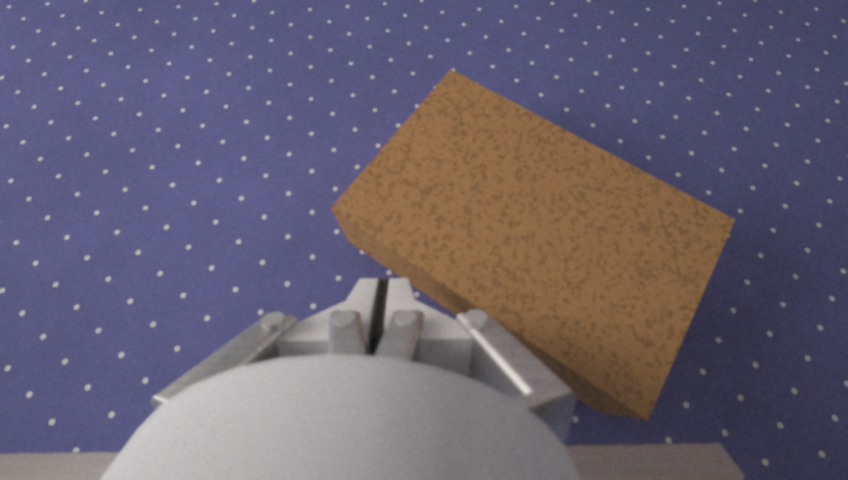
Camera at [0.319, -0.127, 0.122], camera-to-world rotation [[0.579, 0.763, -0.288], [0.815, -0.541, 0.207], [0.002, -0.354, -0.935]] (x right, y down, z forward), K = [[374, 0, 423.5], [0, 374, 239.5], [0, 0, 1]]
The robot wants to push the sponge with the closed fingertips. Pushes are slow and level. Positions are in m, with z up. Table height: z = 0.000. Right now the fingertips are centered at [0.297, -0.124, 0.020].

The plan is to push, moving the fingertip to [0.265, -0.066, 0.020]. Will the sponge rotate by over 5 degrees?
Yes

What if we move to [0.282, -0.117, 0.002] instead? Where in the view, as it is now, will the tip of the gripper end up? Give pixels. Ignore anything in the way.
[381, 267]

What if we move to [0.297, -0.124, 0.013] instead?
[386, 311]
